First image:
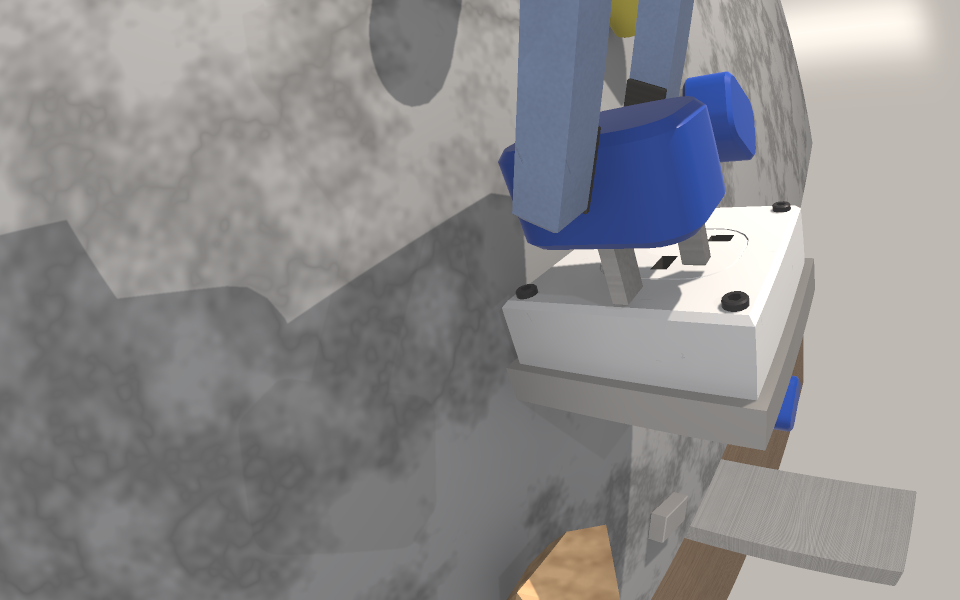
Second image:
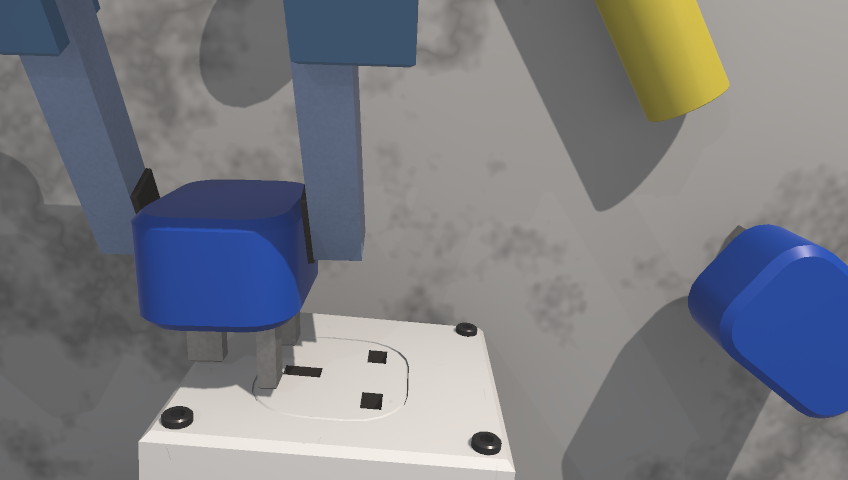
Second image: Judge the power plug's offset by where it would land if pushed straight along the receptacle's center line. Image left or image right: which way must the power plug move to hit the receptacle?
Image right

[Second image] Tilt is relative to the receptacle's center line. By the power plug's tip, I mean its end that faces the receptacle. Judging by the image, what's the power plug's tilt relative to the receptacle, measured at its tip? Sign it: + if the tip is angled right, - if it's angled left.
4°
